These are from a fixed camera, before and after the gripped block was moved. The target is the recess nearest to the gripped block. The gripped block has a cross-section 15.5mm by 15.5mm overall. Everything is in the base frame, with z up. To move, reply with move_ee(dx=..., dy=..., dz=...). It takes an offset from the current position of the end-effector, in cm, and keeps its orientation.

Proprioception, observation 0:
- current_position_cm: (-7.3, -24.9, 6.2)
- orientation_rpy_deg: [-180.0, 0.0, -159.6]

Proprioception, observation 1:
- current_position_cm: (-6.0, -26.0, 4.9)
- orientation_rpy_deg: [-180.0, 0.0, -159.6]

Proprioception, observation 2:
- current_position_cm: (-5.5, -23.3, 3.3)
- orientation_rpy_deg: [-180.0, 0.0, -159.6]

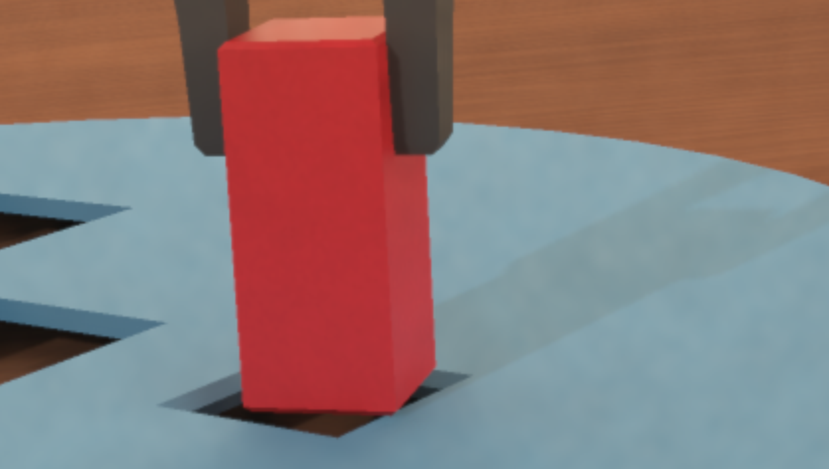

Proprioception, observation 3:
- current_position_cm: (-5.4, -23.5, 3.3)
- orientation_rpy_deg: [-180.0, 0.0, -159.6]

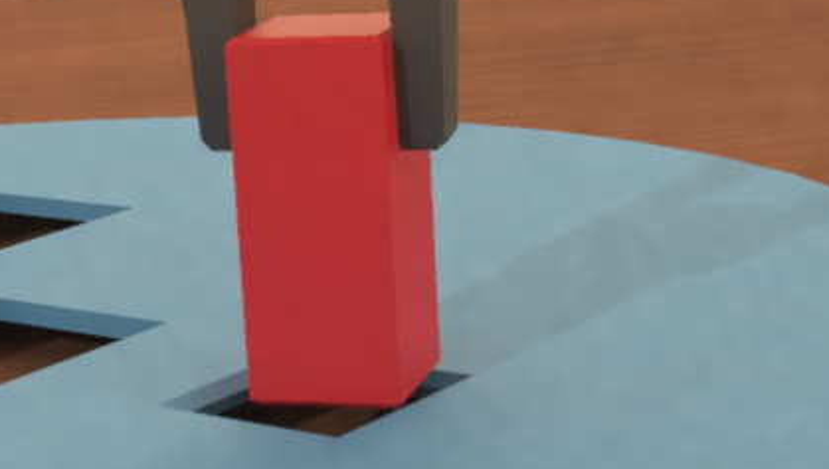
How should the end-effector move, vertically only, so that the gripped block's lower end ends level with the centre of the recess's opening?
move_ee(dx=0.0, dy=0.0, dz=0.0)

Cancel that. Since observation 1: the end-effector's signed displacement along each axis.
(0.6, 2.5, -1.6)

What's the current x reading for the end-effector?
-5.4 cm

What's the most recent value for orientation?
[-180.0, 0.0, -159.6]
